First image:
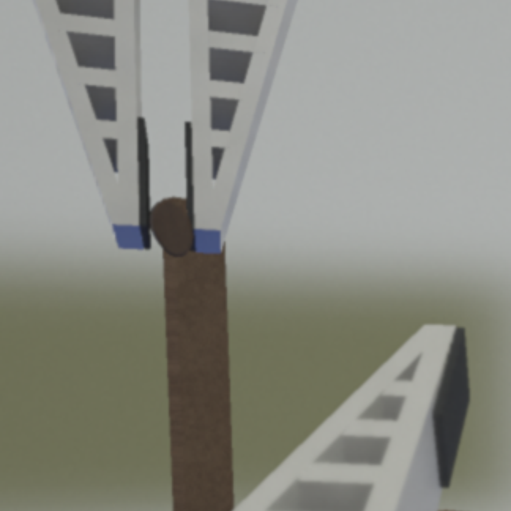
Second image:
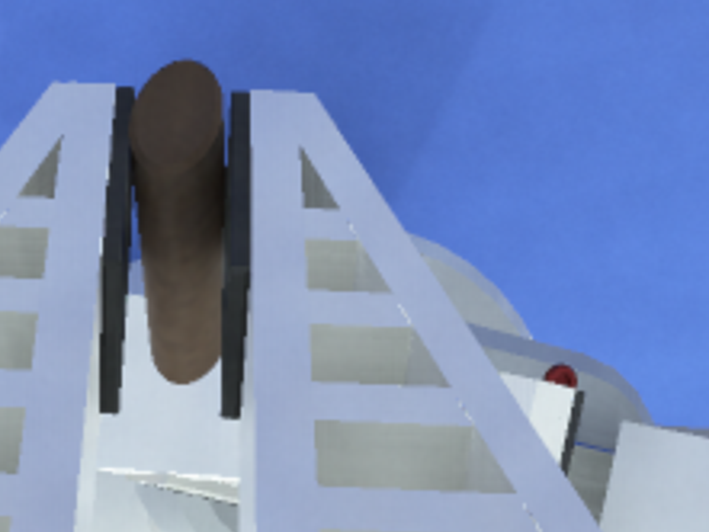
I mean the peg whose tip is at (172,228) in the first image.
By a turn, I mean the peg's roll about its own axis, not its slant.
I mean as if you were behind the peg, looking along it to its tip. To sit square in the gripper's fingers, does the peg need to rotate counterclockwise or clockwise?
Counterclockwise
